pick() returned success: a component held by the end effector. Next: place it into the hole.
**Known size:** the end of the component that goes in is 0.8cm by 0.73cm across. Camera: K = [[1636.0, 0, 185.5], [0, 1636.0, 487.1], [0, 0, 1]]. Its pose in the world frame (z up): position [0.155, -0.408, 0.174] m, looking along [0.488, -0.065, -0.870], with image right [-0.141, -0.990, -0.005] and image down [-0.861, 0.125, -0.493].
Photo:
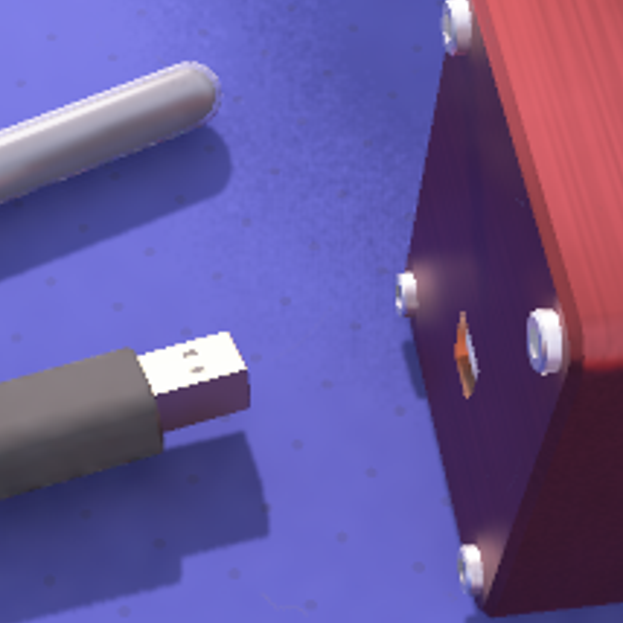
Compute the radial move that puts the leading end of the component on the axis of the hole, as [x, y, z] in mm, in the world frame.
[-11.1, 0.2, 14.9]
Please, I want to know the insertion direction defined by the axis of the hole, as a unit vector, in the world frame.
[-0.02, -1.00, 0.00]
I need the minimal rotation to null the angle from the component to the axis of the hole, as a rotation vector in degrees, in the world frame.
[2, 0, -10]
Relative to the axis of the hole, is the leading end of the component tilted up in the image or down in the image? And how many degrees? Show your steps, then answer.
Leading end at (241, 372)
20 mm back along its center line: (86, 416)
If it were straight, that would be at (80, 389)
The difference has a component of 27.4 px down in the image
At about 8.16 px/mm, that's 27.4 / 8.16 = 3.4 mm
Its rear end leans asin(3.4 / 20) = 10° that way, so its leading end points up in the image
So: Up, 10°
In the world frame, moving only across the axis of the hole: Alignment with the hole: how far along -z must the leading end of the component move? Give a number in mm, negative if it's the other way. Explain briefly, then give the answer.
Move down in the image ≈ 1.2 mm, along [-0.84, 0.02, -0.54]
Move farther from the camera ≈ -18.6 mm, along [0.54, -0.01, -0.84]
z: 1.2 × -0.54 + -18.6 × -0.84 = 15.0 mm
So: -15.0
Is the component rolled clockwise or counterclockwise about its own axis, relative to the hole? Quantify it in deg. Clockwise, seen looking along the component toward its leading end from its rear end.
Counterclockwise, 19°
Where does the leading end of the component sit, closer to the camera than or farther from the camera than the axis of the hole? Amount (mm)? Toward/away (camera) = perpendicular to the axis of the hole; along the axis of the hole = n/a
Farther, 18.6 mm
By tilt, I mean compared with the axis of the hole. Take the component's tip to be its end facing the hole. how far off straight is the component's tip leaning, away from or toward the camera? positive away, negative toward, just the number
+4°
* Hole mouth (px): (465, 358)
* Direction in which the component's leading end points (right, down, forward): [0.95, -0.28, 0.12]
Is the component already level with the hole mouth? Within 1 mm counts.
No
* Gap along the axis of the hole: 23.7 mm
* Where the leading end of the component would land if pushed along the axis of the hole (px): (430, 352)
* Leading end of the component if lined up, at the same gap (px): (258, 380)
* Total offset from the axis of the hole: 18.6 mm
